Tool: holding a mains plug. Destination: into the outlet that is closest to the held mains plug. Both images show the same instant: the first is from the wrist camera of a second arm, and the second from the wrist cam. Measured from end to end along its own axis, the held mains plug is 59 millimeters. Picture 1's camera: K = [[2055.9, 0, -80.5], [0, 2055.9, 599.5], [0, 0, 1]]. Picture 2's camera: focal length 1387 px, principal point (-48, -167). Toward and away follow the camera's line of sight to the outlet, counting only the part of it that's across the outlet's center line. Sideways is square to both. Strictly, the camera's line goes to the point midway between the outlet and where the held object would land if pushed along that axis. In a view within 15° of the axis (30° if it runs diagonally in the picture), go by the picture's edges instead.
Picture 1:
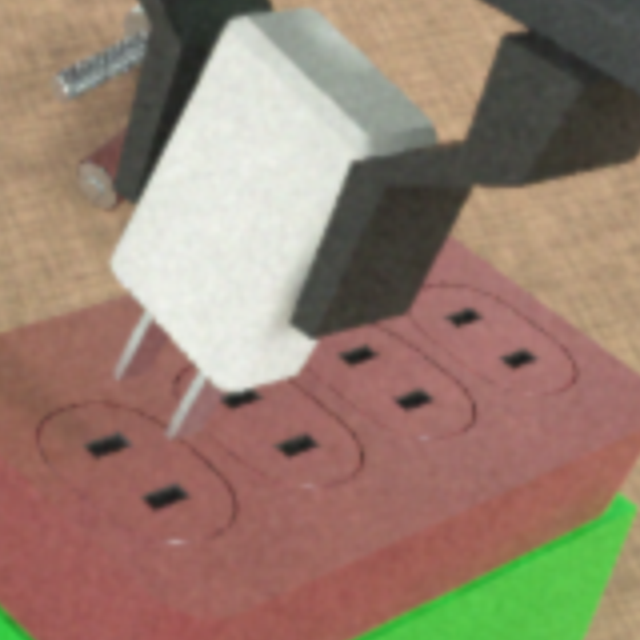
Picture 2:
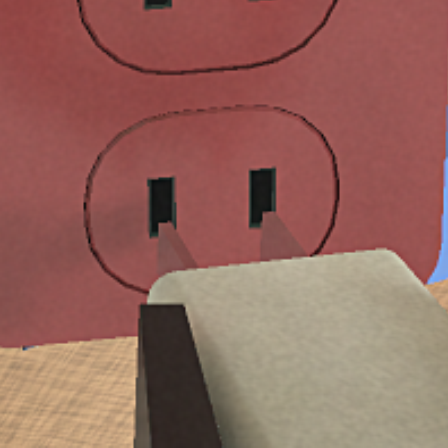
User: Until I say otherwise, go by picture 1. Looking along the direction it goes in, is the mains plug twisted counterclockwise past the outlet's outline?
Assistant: No.
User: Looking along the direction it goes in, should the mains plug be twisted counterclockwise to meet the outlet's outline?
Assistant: Yes.
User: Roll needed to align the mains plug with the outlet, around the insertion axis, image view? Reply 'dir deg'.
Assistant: ccw 3
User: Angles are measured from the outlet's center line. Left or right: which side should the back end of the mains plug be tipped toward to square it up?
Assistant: Left
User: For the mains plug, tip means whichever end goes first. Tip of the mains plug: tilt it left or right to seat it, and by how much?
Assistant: Right by 5°
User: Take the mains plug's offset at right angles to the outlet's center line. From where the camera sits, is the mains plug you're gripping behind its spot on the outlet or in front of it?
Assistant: Behind
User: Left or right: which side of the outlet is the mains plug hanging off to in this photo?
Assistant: left
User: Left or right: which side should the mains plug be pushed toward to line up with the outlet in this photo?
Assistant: right
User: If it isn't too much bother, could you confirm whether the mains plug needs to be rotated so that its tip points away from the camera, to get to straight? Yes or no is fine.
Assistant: No
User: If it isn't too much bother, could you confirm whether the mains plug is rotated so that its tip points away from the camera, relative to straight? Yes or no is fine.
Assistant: Yes
